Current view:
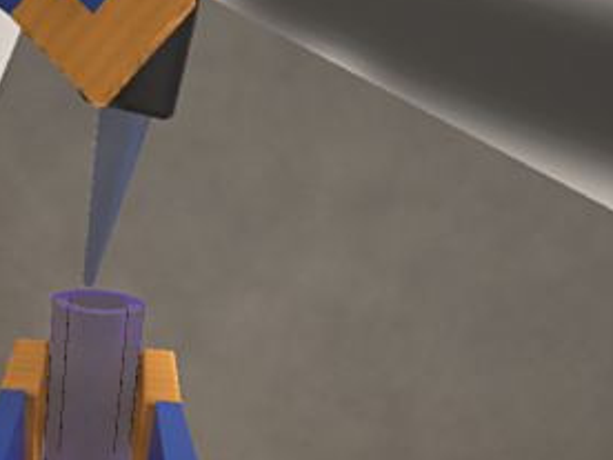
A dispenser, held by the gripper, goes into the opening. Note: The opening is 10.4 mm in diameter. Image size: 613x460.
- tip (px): (87, 284)
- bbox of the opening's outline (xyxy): [68, 293, 129, 309]
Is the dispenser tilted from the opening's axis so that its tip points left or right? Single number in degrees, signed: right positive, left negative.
-8
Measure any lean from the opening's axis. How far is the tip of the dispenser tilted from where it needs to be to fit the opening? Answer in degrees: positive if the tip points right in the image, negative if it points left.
-8°
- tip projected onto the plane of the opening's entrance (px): (86, 300)
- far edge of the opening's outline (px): (99, 294)
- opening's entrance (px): (99, 301)
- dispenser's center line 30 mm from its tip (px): (127, 98)
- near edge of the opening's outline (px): (98, 309)
